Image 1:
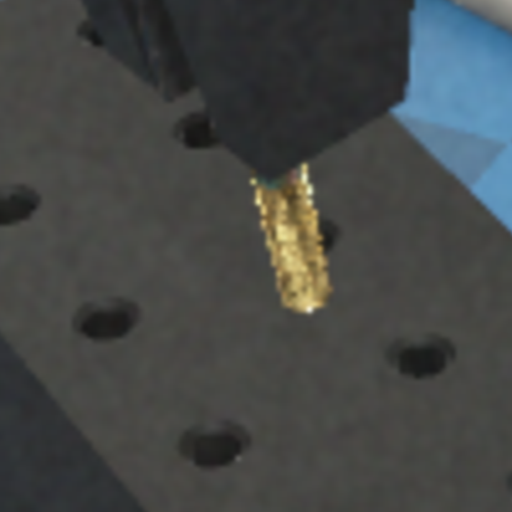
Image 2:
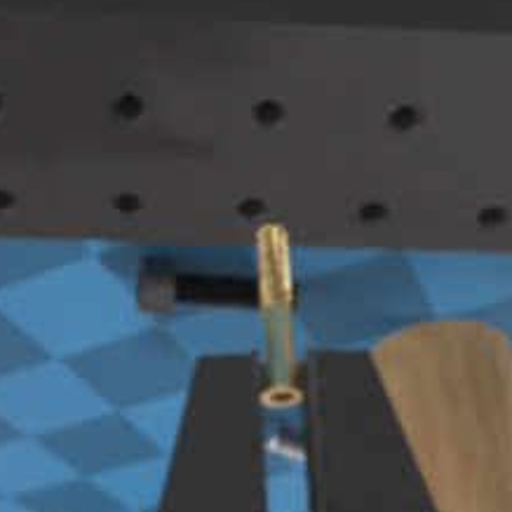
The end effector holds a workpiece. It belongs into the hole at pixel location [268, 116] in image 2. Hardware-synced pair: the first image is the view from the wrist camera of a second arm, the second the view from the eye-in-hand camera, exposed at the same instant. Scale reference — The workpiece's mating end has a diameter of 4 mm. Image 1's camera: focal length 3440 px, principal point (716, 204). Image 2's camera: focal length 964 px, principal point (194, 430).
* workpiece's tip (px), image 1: (307, 295)
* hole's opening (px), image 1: (420, 354)
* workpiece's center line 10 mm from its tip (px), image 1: (284, 199)
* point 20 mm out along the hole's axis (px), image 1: (404, 160)
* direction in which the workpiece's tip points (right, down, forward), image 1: [0.10, 0.75, 0.65]
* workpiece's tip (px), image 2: (272, 232)
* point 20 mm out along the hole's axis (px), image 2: (278, 228)
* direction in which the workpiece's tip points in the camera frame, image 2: [-0.02, -0.92, 0.39]
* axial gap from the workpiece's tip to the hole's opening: 11.9 mm
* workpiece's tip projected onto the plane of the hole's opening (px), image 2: (266, 169)
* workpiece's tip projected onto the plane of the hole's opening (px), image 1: (319, 409)
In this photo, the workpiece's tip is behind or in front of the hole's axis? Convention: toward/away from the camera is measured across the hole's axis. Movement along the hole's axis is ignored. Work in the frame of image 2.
behind
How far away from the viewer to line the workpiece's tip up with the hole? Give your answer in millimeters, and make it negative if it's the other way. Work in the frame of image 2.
-10.2
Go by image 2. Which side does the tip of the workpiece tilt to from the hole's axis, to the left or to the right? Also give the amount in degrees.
right, 1 degree
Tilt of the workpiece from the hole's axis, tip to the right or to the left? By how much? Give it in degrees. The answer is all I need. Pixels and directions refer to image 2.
right, 1 degree
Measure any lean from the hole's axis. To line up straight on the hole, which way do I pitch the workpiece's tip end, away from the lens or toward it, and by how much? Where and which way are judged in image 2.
Away from the lens, 6°
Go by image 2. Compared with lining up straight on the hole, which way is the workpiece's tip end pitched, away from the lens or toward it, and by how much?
Toward the lens, 6°
